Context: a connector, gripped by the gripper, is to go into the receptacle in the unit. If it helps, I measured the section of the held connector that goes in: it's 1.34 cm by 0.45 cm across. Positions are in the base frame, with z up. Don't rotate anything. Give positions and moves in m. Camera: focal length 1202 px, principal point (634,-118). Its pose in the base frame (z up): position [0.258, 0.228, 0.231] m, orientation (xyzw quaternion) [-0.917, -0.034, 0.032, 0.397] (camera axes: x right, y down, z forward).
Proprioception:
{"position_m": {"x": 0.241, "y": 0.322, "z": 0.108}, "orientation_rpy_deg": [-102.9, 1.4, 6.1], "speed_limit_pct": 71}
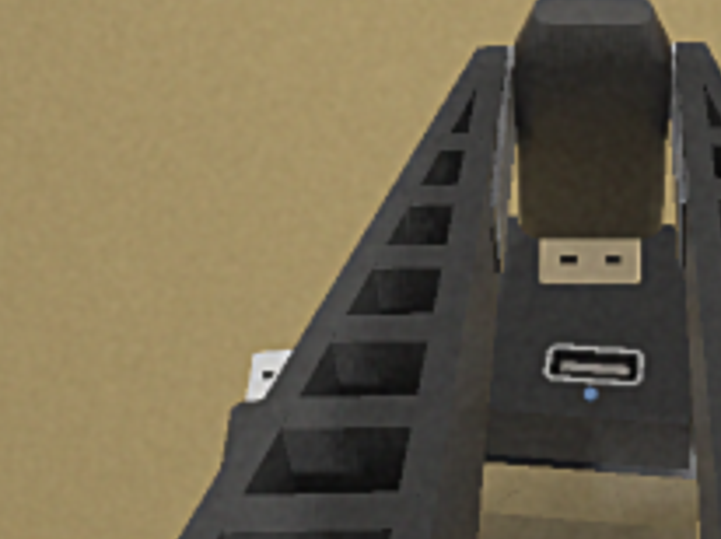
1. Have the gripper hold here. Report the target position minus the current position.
{"x": 0.000, "y": 0.000, "z": 0.000}
